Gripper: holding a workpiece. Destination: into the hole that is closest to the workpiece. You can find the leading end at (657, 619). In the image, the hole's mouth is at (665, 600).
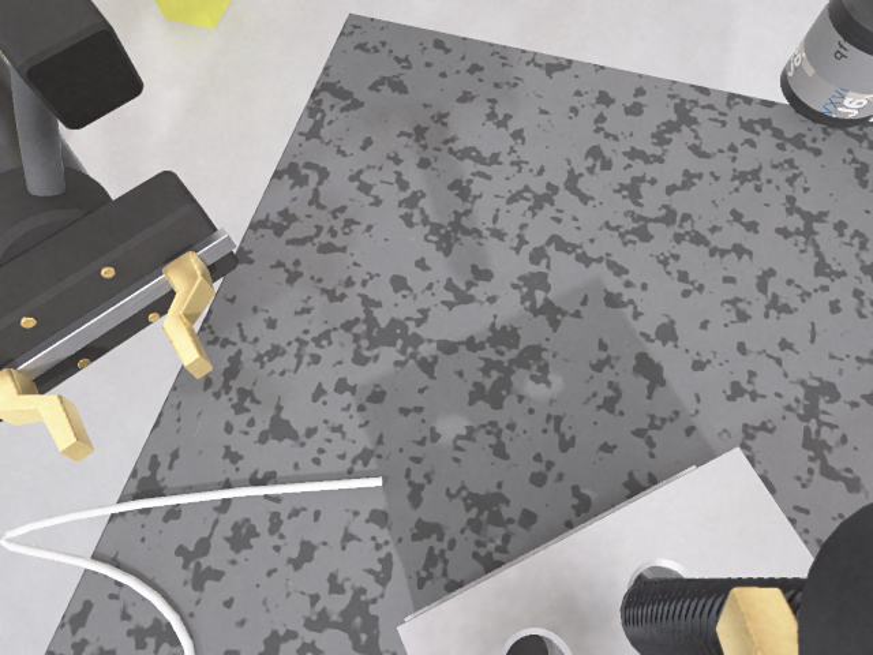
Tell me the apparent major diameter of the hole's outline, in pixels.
73 px
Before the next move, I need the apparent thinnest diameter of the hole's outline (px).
62 px
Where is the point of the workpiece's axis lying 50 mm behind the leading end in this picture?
(750, 637)
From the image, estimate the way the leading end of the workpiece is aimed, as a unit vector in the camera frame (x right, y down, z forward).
[0.01, 0.39, 0.92]
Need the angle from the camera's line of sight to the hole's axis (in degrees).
19°
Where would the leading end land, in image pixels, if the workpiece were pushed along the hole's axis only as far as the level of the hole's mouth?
(616, 609)
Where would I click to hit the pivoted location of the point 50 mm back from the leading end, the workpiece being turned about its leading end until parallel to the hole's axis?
(750, 639)
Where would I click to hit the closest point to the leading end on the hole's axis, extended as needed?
(717, 606)
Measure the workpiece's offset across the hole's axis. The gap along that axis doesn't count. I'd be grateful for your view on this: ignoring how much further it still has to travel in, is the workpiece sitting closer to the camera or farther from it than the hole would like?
closer
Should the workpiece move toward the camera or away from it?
away
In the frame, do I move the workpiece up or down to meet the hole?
up
